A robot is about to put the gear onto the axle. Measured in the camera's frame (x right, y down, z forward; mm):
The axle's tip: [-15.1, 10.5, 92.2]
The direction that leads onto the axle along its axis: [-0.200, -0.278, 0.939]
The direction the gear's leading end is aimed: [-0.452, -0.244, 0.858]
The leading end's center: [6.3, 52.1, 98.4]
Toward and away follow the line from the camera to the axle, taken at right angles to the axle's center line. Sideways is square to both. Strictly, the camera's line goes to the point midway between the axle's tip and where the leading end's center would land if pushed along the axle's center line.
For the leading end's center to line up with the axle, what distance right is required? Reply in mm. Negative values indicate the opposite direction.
-10.6

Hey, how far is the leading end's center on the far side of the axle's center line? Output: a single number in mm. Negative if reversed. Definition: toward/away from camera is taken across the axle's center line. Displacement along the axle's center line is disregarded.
44.9

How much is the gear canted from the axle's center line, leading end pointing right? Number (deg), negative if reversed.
-15
